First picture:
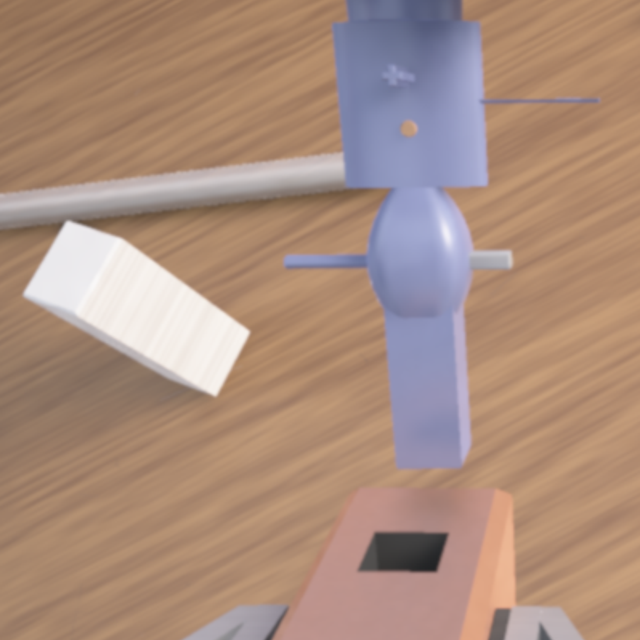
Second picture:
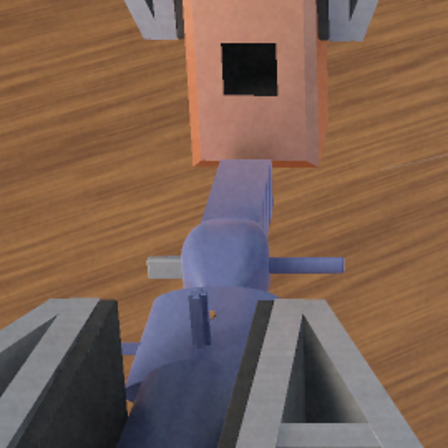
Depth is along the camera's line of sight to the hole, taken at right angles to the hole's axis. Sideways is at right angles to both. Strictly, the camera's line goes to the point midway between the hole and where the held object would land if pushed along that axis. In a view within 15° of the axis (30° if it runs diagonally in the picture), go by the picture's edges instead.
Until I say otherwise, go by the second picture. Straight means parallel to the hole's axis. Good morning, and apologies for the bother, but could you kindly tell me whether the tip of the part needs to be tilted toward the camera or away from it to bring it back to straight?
Away

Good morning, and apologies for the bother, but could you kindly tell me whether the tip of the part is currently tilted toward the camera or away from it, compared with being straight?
Toward

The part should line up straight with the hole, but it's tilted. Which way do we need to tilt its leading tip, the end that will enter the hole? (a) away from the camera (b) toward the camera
a

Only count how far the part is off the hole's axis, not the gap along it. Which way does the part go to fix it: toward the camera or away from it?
Toward the camera, 10.9 mm.

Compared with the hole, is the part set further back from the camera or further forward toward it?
Further back

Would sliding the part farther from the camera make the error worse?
Yes

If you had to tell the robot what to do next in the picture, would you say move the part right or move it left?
I'd say move it left.

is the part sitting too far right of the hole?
yes

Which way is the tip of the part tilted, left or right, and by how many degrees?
Left, 4 degrees
